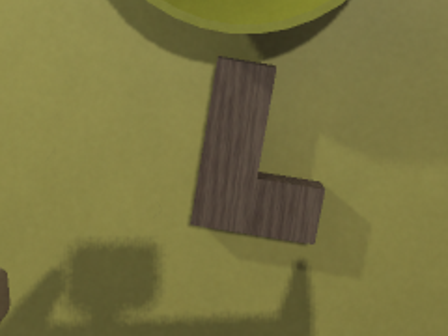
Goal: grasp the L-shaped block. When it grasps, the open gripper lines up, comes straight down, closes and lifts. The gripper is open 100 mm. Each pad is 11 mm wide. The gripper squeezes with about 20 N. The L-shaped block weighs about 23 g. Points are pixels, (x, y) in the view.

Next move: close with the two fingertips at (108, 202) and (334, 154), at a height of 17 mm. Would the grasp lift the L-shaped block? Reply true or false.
false
